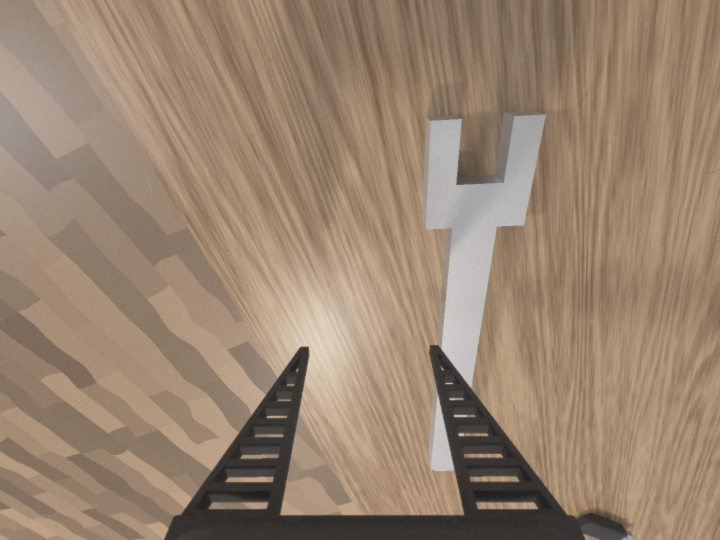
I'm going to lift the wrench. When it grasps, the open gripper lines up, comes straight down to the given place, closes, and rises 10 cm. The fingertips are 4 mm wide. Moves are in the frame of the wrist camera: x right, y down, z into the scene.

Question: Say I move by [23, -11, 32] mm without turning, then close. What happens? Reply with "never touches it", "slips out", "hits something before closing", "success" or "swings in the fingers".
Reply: hits something before closing

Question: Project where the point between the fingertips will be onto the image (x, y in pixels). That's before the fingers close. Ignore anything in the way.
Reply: [414, 313]

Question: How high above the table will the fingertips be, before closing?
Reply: 7 mm

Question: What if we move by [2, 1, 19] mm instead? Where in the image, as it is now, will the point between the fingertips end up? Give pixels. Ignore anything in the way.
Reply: [372, 341]

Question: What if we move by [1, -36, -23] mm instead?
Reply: [373, 260]

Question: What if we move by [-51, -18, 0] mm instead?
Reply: [244, 304]

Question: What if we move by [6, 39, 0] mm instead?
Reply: [383, 445]
